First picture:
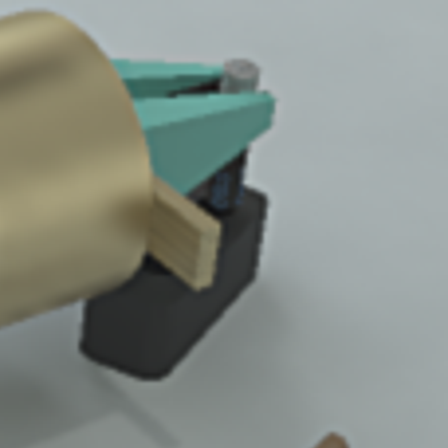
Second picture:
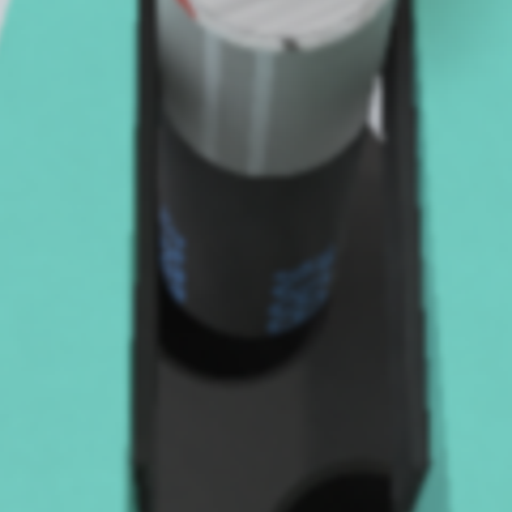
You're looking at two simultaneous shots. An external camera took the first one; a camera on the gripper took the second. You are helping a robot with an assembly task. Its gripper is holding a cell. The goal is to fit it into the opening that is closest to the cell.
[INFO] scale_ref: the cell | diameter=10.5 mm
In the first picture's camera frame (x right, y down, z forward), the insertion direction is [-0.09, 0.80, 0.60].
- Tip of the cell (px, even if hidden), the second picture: (250, 252)
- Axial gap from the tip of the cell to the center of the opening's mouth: 2.5 mm
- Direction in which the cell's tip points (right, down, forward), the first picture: [-0.08, 0.79, 0.61]
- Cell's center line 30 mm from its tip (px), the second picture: (268, 59)
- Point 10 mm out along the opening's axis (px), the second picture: (233, 234)
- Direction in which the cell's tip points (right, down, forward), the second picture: [-0.01, 0.39, 0.92]
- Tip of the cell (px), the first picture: (223, 199)
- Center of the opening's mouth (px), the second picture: (230, 289)
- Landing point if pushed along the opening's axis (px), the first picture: (222, 206)
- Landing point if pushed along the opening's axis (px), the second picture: (249, 265)
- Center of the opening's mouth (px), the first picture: (215, 206)

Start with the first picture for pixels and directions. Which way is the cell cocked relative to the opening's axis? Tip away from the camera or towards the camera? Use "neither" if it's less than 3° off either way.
neither
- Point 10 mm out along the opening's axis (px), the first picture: (220, 177)
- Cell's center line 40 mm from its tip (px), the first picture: (240, 80)

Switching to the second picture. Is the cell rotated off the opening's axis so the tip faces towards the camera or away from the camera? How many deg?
Away, 0.9°
